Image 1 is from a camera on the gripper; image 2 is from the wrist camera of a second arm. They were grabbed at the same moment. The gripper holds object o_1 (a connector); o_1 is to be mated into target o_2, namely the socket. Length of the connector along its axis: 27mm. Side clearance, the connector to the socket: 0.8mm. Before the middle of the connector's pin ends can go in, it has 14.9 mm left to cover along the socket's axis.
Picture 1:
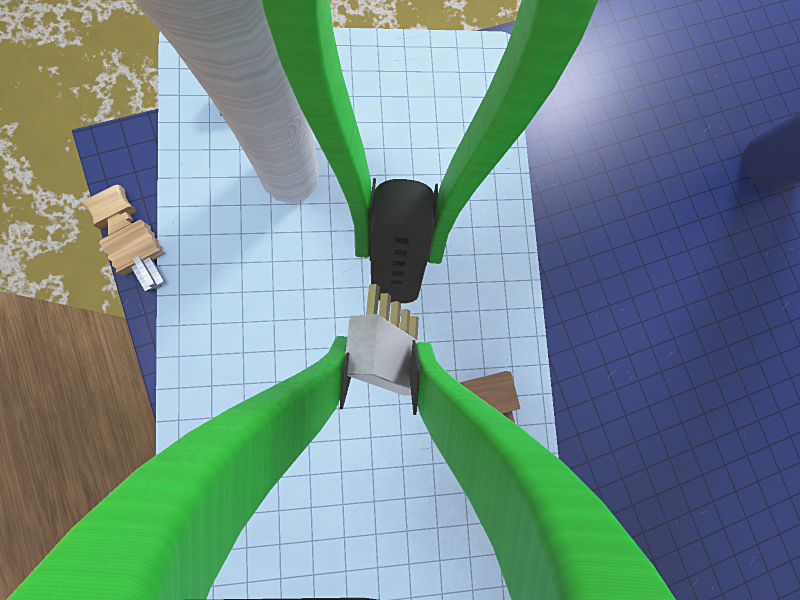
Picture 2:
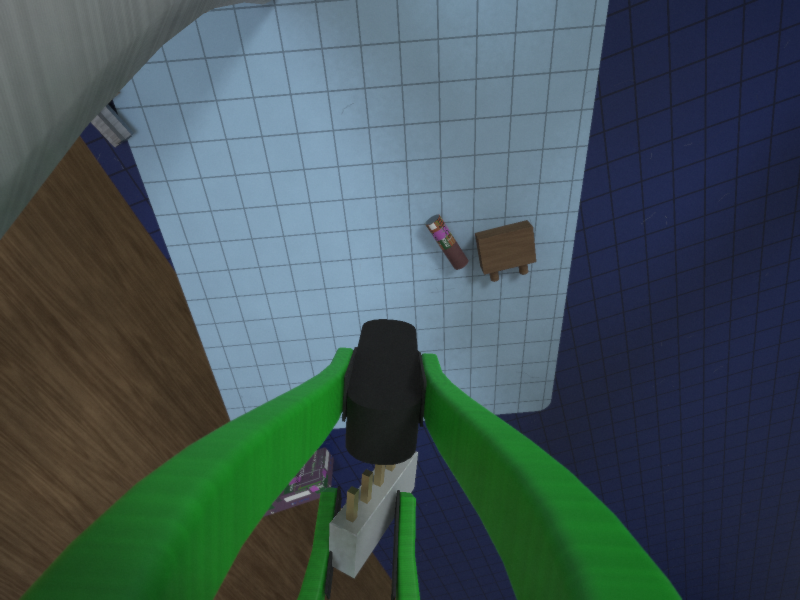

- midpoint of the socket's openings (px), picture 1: (399, 264)
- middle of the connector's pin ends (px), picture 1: (396, 302)
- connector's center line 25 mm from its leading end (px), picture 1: (390, 380)
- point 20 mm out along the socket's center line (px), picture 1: (394, 319)
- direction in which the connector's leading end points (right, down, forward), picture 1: [0.07, -0.95, 0.31]
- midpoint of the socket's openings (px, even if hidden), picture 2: (384, 411)
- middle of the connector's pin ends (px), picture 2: (380, 457)
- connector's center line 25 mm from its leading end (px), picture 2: (376, 518)
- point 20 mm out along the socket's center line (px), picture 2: (380, 466)
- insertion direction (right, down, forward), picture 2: [0.07, -0.95, -0.31]
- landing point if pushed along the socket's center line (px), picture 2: (383, 415)
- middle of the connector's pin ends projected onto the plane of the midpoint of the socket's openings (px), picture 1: (399, 261)

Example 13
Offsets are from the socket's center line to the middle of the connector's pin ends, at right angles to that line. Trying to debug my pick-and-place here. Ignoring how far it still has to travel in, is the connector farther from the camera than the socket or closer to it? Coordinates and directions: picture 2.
Closer

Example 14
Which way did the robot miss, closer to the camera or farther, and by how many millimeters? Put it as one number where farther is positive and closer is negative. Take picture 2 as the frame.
-2.2 mm

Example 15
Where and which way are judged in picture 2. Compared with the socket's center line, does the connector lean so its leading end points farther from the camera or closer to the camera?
closer

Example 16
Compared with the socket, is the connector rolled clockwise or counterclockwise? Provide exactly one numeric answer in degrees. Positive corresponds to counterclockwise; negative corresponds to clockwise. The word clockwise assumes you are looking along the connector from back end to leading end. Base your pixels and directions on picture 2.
26.3

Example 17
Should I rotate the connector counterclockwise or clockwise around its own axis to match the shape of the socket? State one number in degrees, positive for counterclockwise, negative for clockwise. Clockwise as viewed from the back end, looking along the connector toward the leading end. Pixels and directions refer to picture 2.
-26.3

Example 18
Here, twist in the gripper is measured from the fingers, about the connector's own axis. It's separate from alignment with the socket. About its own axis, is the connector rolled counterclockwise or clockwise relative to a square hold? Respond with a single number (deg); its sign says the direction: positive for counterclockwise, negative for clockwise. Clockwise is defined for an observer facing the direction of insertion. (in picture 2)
26.3
